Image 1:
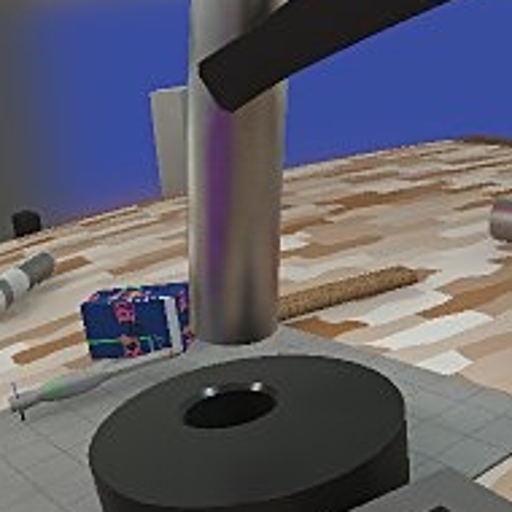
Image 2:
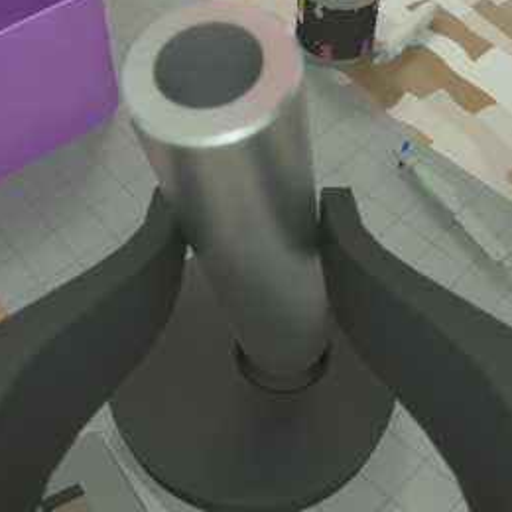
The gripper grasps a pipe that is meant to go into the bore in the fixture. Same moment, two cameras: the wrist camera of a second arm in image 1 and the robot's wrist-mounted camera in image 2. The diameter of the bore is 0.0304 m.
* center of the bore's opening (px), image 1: (228, 404)
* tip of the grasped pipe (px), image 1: (234, 324)
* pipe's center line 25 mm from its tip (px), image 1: (233, 250)
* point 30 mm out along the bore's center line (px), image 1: (213, 317)
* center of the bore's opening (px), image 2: (283, 349)
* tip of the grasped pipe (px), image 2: (284, 332)
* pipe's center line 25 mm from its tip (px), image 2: (276, 307)
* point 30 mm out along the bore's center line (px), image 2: (286, 311)
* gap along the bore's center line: 2.71 cm
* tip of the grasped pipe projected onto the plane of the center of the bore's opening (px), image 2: (281, 365)
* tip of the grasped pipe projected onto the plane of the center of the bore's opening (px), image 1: (246, 403)
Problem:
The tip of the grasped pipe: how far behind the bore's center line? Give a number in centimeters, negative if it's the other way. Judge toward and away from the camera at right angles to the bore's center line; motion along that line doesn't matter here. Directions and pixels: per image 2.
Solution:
-0.63
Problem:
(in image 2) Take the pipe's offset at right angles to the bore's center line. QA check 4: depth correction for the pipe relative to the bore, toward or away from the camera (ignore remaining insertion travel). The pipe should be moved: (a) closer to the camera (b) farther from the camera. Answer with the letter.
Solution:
b
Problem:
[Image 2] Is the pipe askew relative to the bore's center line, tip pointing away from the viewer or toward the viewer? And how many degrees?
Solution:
9° away
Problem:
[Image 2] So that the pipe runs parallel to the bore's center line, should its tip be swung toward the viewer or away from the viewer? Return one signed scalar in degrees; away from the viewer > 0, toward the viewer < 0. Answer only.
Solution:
-9
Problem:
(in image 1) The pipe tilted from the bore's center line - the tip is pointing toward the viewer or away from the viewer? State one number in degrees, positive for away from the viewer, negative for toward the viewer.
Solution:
9
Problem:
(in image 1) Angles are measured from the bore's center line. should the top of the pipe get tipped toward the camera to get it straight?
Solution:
no
